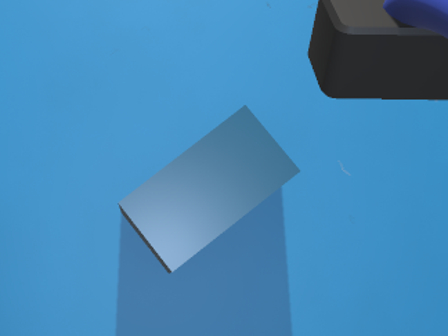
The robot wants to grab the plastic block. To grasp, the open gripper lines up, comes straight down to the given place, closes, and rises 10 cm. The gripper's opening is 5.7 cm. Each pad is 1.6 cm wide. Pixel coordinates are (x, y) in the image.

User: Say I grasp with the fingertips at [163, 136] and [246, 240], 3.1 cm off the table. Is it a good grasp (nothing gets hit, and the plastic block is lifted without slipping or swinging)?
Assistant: Yes
